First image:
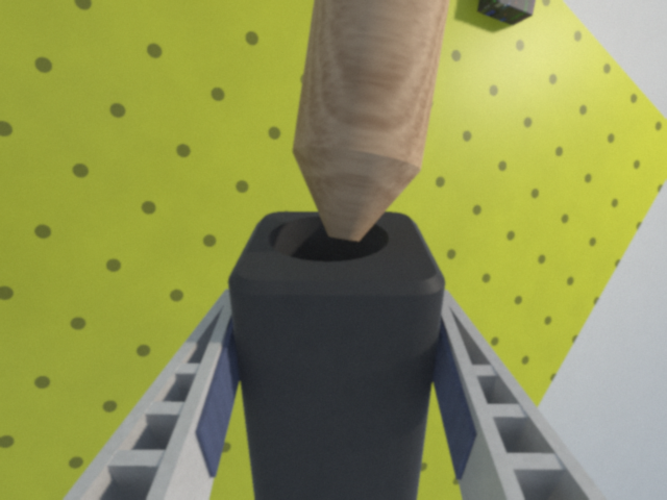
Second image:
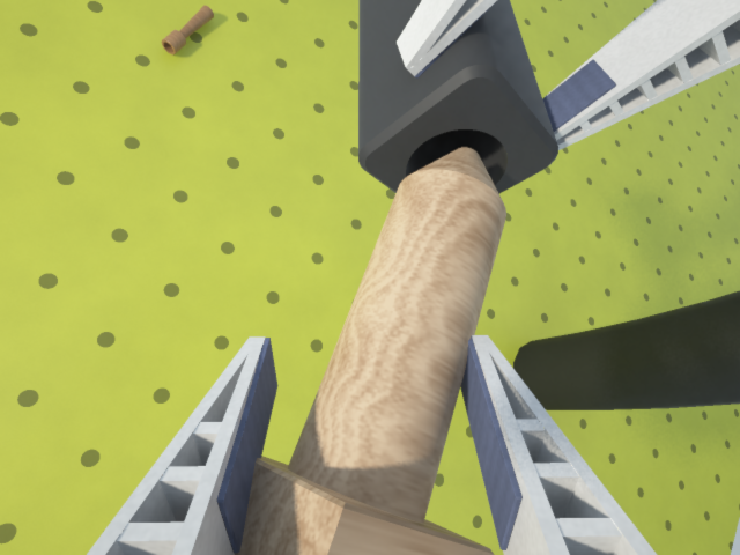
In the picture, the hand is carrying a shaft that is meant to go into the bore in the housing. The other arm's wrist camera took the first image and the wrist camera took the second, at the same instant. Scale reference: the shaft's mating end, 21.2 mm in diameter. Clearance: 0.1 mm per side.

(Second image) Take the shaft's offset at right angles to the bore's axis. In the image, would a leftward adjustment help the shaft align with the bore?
Yes
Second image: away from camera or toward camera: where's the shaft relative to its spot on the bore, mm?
toward camera, 4 mm
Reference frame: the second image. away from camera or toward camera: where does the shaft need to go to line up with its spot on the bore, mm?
away from camera, 4 mm
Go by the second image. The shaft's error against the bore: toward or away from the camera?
Toward
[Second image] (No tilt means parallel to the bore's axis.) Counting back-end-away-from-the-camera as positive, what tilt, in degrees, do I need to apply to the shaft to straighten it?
-2 degrees
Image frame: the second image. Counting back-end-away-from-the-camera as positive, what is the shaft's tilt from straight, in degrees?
2 degrees
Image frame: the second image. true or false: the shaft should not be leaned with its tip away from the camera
false
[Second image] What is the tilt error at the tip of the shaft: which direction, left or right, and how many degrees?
Right, 22°
